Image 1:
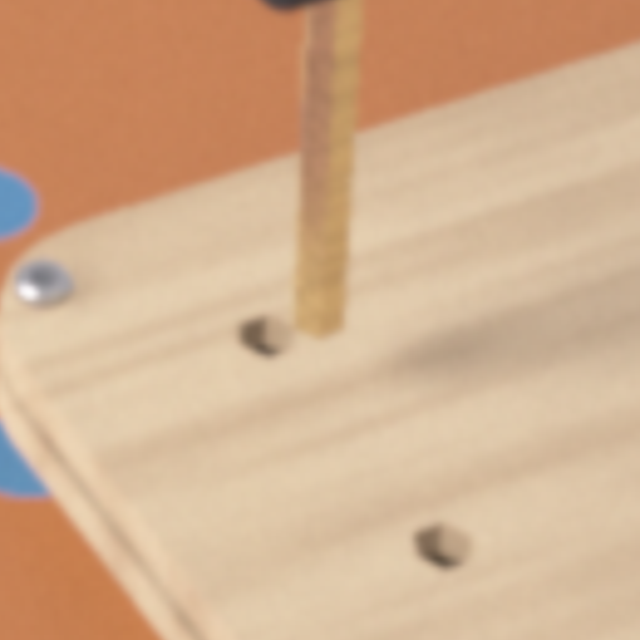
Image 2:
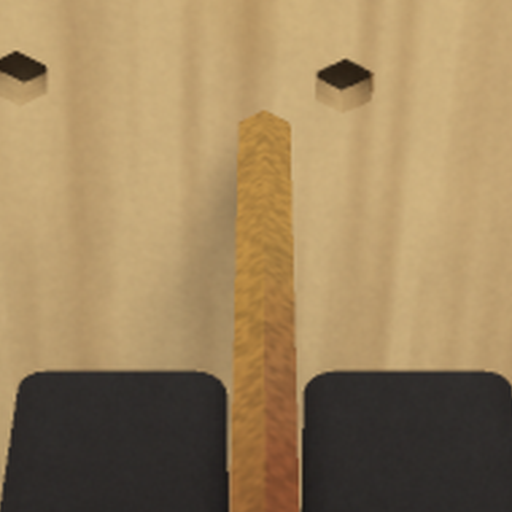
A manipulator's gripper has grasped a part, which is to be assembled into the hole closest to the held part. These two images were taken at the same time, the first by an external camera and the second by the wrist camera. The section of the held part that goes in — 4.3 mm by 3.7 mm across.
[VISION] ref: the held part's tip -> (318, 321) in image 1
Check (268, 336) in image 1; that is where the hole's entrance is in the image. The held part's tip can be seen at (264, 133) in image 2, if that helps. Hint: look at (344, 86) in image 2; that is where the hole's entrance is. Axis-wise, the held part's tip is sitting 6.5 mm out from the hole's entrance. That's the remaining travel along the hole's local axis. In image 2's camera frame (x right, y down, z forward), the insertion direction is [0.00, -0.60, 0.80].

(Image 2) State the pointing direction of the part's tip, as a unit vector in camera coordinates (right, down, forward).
[0.00, -0.54, 0.84]
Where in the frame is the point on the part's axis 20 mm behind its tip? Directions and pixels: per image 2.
(264, 294)
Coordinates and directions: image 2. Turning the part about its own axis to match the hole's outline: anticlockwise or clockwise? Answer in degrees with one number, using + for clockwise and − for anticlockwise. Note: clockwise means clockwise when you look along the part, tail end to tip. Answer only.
2
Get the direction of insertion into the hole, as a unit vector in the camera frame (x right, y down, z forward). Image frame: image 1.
[0.00, 0.77, 0.64]
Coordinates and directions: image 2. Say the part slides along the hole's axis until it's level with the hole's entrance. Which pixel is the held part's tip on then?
(264, 84)
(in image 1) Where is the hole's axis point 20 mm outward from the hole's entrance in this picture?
(292, 134)
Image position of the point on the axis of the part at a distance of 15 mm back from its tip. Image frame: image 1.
(325, 172)
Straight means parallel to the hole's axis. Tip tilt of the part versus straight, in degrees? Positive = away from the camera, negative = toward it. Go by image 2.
+4°
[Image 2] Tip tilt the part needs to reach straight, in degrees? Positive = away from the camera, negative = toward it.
-4°
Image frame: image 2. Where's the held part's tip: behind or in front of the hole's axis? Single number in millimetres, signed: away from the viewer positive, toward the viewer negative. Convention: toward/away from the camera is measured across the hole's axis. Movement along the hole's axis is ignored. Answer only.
-0.4
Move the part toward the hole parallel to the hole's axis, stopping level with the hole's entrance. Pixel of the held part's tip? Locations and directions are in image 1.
(309, 385)
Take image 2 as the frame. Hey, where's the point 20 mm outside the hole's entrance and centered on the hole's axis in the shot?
(354, 251)
